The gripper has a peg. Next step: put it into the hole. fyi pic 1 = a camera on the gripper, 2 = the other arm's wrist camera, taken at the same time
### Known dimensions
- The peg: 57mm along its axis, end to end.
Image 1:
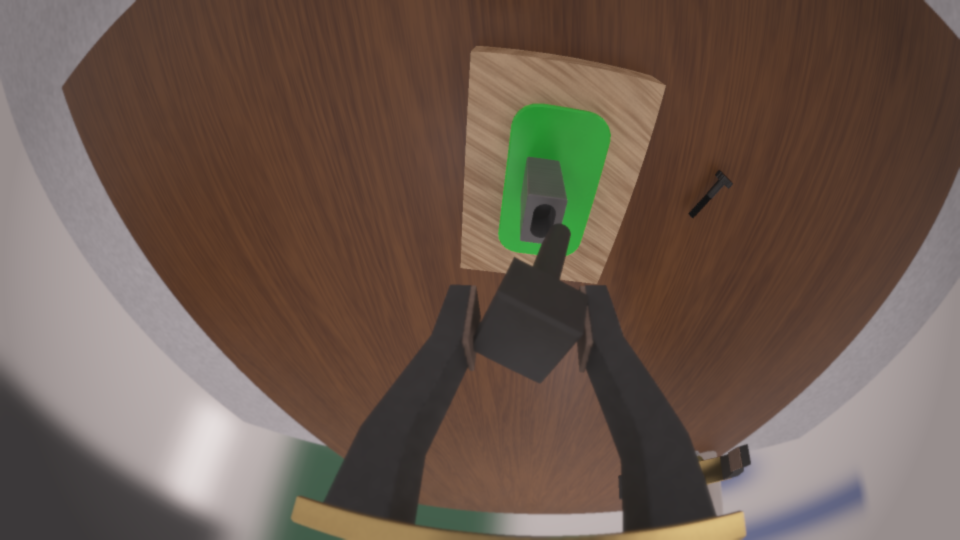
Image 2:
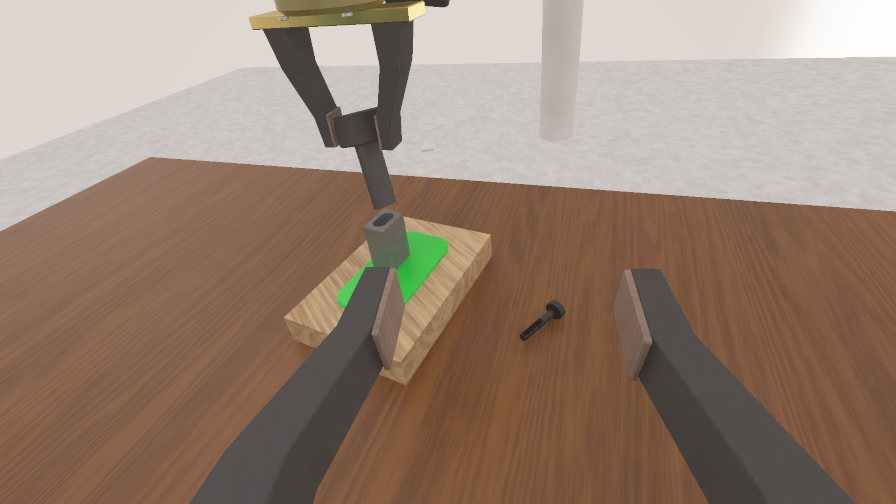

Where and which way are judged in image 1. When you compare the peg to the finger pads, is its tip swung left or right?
Right

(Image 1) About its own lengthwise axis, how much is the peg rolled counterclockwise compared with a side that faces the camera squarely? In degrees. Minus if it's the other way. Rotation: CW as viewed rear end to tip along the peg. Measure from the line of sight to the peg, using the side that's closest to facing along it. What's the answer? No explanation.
-10

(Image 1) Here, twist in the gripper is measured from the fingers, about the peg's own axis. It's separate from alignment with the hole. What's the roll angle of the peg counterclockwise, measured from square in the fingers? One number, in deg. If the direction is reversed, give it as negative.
-24

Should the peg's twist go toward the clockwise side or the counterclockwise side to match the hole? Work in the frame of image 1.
counterclockwise

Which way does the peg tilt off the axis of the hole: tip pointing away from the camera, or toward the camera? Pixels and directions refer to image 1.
Away

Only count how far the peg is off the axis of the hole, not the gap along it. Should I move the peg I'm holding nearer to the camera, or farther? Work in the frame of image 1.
I should move it nearer.

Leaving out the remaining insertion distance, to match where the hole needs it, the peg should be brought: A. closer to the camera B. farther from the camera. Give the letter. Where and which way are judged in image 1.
A

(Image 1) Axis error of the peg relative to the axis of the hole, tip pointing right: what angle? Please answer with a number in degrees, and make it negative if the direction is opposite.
11

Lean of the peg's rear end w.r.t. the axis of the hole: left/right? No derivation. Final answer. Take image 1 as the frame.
Left
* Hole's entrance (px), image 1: [542, 221]
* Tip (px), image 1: [555, 241]
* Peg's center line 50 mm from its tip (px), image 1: [526, 327]
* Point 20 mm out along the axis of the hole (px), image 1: [544, 254]
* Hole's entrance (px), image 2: [383, 219]
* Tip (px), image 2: [385, 205]
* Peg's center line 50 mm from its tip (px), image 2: [360, 123]
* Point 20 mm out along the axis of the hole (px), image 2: [377, 192]
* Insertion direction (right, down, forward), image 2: [0.09, 0.80, 0.60]
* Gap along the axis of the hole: 11.8 mm
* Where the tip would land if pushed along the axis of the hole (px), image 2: [388, 221]
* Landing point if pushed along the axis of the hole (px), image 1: [553, 223]

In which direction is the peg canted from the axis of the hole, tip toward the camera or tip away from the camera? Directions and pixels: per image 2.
Toward
